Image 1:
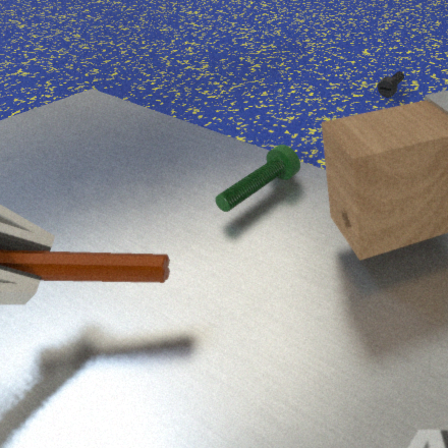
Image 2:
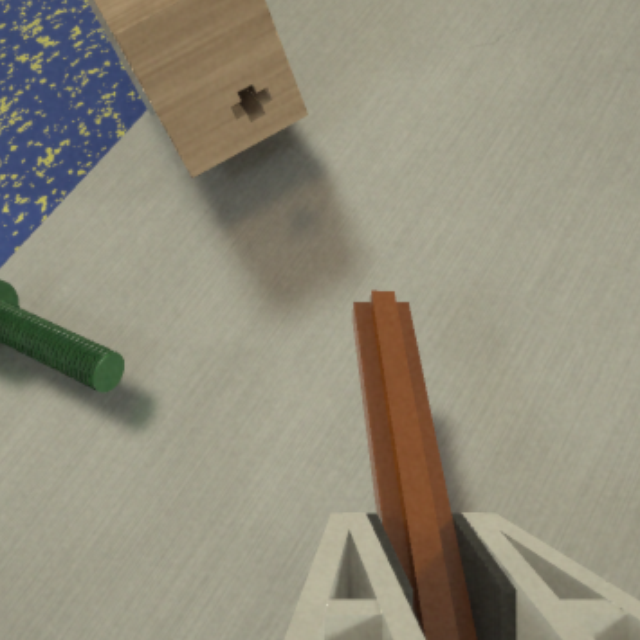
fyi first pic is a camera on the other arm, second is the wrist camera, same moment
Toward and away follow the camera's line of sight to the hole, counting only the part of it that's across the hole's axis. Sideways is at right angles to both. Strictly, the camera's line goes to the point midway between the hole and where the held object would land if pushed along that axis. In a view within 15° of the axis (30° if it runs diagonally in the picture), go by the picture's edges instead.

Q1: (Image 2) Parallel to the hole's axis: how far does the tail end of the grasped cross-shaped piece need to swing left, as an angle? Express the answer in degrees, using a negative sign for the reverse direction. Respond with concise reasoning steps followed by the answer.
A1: Leading end at (379,308)
30 mm back along its center line: (408,483)
If it were straight, that would be at (494,469)
The difference has a component of 77.0 px left
At about 7.94 px/mm, that's 77.0 / 7.94 = 9.7 mm
Its tail end leans asin(9.7 / 30) = 19° that way, so its leading end points right
Answer: -19
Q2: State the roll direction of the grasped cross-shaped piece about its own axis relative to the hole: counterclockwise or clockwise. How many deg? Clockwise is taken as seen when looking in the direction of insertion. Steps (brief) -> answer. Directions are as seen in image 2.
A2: Across its leading end, its midline runs from (352,307) to (407,308)
Matched to the hole, that would run from (353,314) to (406,301)
So it's rolled about 20° clockwise
Answer: Clockwise, 20°
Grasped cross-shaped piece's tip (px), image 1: (166,268)
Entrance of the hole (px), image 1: (346,220)
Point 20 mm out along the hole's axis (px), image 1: (290,235)
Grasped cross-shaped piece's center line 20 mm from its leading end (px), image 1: (98,266)
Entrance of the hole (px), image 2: (251,103)
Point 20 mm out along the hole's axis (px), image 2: (290,156)
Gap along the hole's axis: 59.2 mm
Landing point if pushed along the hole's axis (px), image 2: (242,113)
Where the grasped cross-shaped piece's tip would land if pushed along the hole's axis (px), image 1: (343,218)
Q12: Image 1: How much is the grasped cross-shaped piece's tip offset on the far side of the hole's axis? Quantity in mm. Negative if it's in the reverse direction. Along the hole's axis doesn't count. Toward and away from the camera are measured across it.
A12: +2.8
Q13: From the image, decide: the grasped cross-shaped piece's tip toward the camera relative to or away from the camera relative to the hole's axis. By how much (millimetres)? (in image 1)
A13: Away, 2.8 mm
